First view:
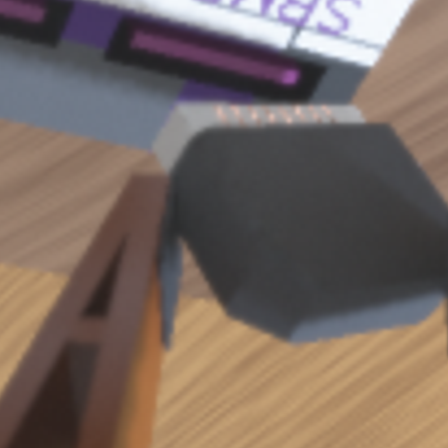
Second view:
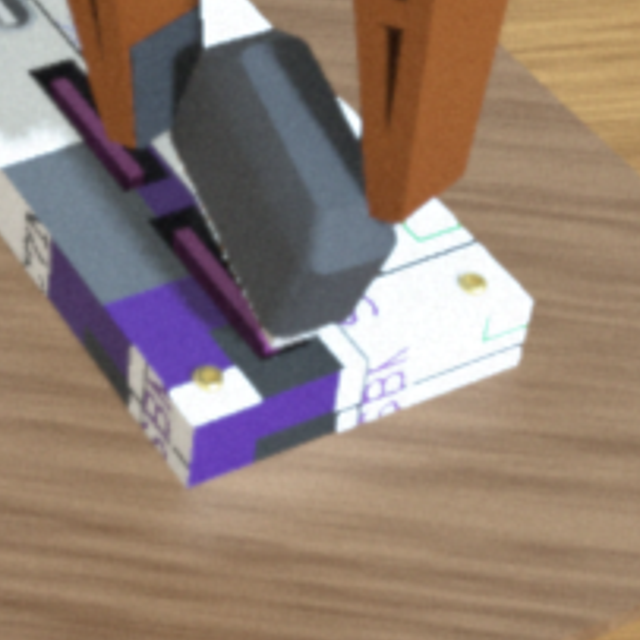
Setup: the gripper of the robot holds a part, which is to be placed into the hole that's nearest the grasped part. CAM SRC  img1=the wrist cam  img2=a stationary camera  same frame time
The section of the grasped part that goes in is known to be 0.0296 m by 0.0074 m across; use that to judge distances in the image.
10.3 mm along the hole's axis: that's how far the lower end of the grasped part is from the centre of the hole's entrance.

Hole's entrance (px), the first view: (217, 63)
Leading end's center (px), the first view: (256, 123)
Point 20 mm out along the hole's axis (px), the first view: (241, 169)
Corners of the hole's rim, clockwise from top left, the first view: (122, 13), (329, 66), (305, 108), (101, 59)
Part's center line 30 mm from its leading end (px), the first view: (376, 308)
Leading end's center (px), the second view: (246, 242)
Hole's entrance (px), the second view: (226, 280)
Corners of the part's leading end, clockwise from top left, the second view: (174, 155), (224, 141), (321, 333), (270, 349)
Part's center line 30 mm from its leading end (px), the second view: (311, 122)
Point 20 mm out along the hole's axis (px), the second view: (239, 166)
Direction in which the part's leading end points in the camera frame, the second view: [-0.16, 0.51, 0.85]
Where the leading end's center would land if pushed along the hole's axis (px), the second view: (239, 299)
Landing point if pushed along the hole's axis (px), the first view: (243, 71)
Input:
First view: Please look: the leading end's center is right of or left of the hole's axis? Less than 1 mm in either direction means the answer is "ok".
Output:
Right
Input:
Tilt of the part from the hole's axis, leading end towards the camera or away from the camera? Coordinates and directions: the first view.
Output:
Towards
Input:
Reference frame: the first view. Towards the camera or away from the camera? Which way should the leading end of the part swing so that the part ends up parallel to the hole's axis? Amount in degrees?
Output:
Away, 12°
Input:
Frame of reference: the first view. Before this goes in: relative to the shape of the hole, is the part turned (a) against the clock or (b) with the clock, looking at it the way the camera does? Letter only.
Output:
b
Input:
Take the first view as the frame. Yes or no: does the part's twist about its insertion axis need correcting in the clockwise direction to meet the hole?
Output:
No
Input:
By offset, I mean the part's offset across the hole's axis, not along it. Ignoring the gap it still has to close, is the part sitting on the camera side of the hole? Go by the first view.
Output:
No
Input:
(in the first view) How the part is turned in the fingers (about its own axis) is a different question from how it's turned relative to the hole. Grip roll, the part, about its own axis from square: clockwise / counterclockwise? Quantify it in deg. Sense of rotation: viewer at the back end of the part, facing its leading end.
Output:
Clockwise, 31°
